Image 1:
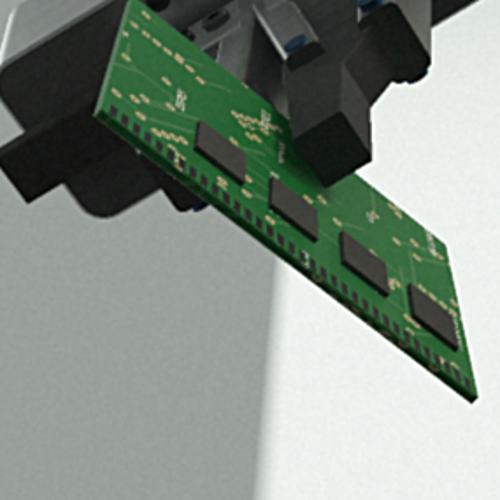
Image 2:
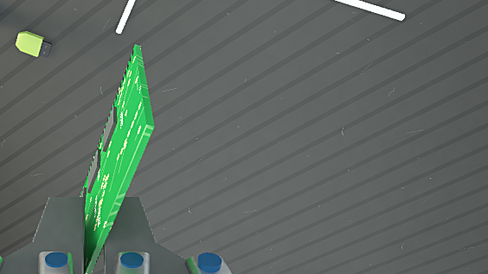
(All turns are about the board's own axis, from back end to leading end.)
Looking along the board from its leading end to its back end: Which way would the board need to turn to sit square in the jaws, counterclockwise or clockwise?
clockwise
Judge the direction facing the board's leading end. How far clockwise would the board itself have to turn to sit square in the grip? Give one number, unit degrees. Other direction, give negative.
18
